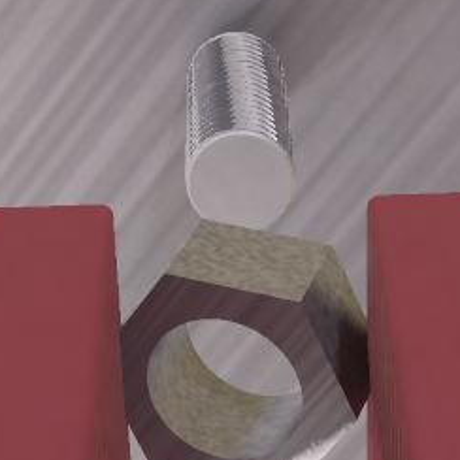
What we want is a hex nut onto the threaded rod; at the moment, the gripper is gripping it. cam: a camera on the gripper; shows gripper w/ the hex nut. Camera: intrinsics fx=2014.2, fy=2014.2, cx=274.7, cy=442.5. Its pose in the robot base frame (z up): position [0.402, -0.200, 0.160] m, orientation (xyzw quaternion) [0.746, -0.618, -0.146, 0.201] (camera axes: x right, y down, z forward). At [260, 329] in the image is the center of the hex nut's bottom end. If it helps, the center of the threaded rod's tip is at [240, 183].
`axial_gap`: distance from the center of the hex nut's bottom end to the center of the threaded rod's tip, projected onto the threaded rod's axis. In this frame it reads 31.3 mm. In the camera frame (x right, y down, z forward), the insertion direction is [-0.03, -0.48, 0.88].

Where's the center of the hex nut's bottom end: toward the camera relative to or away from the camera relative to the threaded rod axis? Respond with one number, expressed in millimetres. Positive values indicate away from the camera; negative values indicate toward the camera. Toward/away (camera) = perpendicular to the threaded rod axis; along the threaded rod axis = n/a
-3
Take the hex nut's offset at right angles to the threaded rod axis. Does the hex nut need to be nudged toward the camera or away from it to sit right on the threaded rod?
Away from it
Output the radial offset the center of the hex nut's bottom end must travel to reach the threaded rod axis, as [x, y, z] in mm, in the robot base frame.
[-3.5, 0.0, 0.0]
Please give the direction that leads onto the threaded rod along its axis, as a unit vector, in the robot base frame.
[0.00, 0.00, -1.00]
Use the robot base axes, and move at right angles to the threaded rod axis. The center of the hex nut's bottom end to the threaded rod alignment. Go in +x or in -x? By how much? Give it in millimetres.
-x, 3 mm
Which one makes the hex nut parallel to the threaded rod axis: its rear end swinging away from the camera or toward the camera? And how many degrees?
Toward, 4 deg
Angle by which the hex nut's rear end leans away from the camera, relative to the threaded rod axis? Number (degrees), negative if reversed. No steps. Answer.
4
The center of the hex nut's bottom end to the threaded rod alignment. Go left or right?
Left
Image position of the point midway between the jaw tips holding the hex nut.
[246, 380]
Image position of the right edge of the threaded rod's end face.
[294, 180]
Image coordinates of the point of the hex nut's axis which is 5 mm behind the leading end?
[234, 373]
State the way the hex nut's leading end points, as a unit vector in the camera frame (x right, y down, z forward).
[0.28, -0.53, 0.80]
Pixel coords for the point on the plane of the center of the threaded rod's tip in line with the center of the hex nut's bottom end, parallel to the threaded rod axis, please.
[249, 137]
